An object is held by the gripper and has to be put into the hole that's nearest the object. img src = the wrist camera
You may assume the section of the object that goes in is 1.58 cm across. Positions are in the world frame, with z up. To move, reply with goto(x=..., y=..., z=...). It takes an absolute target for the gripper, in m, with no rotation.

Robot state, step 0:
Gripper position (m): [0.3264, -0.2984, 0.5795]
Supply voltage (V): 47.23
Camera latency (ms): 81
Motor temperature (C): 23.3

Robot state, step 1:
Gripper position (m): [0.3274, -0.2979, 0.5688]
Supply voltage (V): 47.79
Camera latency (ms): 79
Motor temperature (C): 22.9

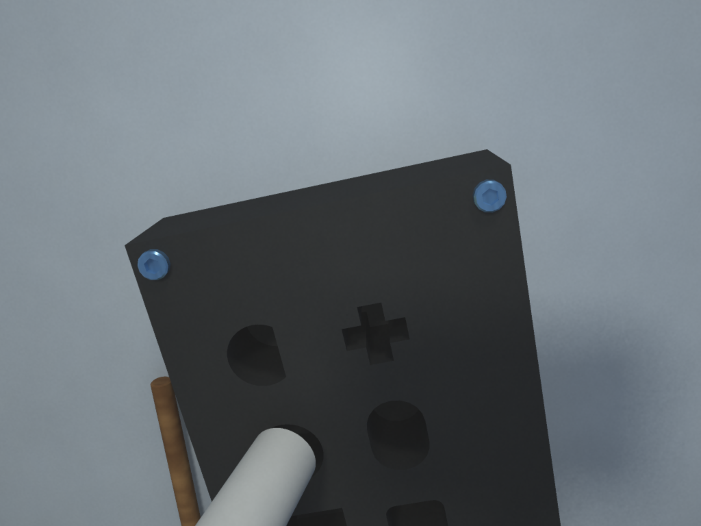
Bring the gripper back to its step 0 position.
goto(x=0.3264, y=-0.2984, z=0.5795)

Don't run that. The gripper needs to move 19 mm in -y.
goto(x=0.3274, y=-0.3169, z=0.5688)
